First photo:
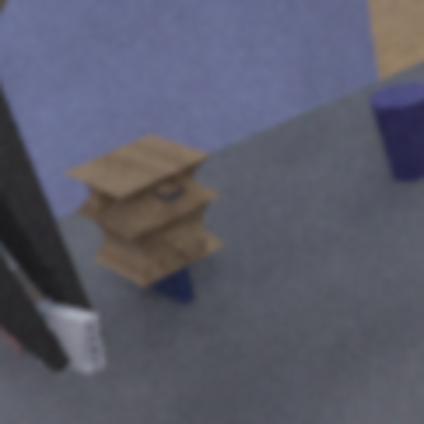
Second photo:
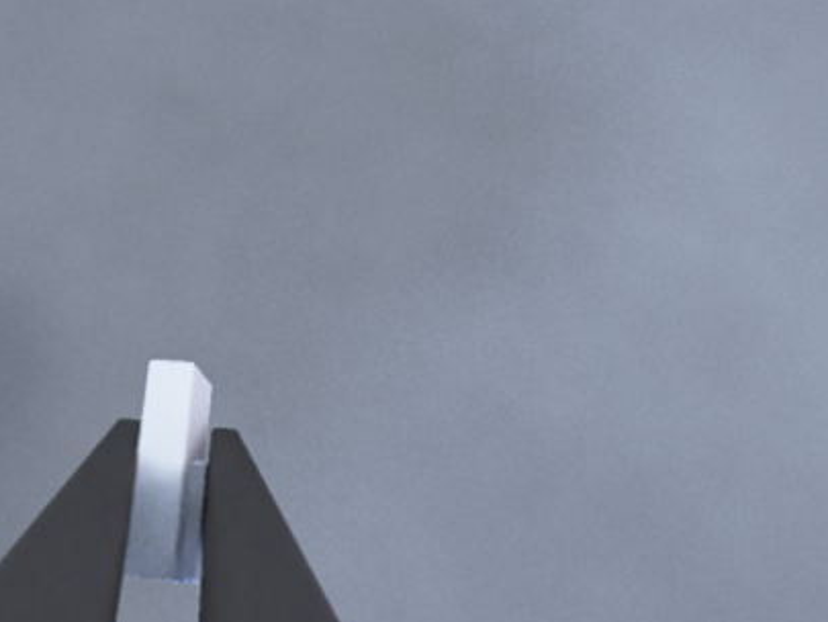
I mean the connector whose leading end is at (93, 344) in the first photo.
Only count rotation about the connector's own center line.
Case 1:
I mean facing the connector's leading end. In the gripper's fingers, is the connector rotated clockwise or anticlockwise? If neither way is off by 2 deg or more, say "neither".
Clockwise
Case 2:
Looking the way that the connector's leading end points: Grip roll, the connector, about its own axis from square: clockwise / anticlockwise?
Anticlockwise
